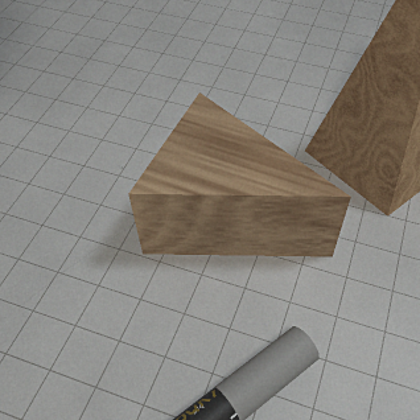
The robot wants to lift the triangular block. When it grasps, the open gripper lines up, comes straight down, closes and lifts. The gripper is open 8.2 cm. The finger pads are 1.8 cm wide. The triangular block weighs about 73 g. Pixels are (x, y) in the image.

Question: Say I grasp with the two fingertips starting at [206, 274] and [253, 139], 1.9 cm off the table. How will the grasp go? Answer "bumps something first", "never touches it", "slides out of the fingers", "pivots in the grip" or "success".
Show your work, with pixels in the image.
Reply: Way in: clear.
The fingers overlap it by 2.6 cm from their tips.
Width at the pads: 4.8 cm
Once gripped, the pads press on it about 20° from head-on.
Weight: about 73 g
Center of mass: [224, 190], 0.4 cm horizontally from the middle of where it's gripped
The pads can hold that.
Answer: success
